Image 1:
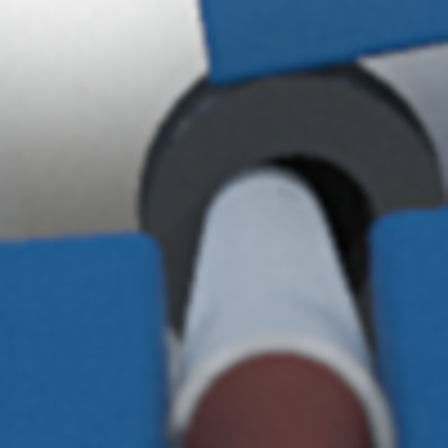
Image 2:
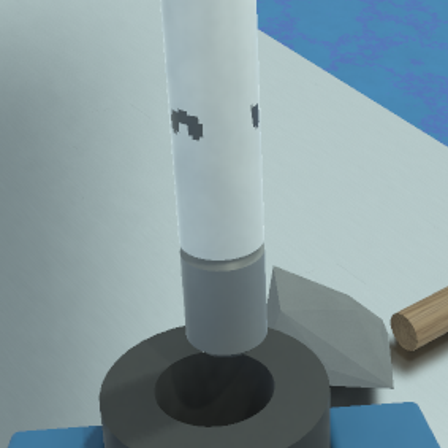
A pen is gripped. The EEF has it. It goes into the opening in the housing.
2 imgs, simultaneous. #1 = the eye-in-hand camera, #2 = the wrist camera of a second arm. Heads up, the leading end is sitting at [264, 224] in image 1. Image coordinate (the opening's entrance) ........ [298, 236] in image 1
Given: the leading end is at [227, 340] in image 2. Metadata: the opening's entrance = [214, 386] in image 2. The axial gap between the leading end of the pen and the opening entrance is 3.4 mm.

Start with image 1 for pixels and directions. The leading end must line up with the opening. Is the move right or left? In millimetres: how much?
right, 2.2 mm
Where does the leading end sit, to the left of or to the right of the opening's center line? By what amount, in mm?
left, 2.2 mm
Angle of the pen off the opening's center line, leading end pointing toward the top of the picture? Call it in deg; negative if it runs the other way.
-0.1
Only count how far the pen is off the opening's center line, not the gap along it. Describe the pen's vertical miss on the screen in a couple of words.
Too far up
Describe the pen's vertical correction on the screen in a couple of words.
Move it down
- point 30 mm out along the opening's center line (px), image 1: [308, 284]
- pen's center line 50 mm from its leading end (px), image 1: [270, 313]
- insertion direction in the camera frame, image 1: [0.01, 0.15, 0.99]
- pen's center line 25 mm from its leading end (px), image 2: [212, 66]
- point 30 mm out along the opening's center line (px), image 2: [192, 55]
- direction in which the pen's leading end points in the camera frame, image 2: [0.04, 0.90, 0.44]
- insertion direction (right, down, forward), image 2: [0.04, 0.90, 0.44]
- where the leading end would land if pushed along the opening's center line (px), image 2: [229, 371]
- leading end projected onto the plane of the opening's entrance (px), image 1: [263, 220]
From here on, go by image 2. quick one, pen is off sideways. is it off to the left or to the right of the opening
to the right
